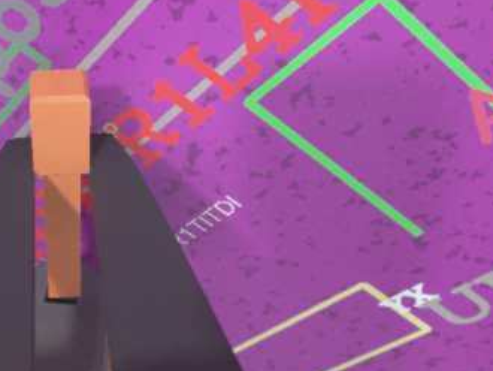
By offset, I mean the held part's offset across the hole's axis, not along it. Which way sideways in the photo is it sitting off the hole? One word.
right

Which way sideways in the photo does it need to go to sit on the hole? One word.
left

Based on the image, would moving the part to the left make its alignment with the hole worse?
No

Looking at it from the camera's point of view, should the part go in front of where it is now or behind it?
behind

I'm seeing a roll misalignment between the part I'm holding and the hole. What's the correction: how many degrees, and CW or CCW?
10° CW

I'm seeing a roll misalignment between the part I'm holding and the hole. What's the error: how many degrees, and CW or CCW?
10° CCW
